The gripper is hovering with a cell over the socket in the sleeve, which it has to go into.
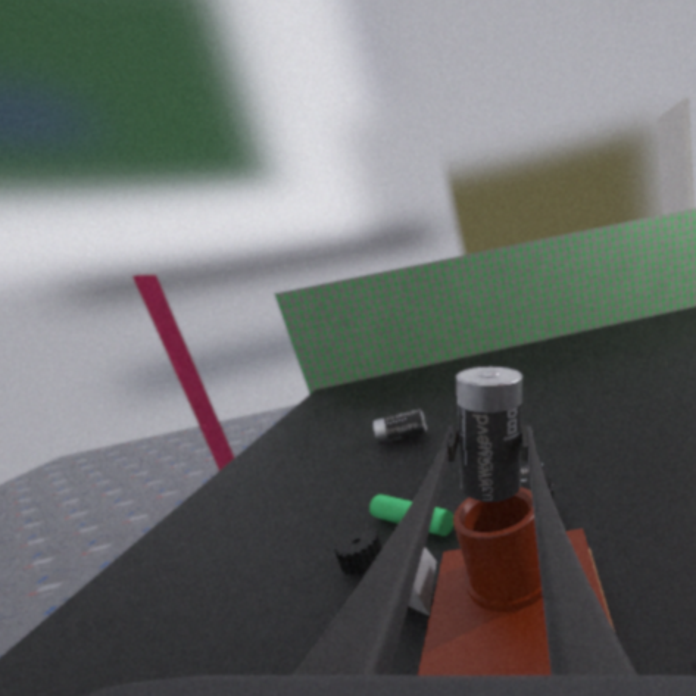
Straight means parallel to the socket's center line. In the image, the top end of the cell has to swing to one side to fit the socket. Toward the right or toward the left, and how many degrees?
Toward the left, 11°

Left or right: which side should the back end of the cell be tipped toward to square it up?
Left

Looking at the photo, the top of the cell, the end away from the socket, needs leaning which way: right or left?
left

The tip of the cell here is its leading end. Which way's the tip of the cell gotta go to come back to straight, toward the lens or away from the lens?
Toward
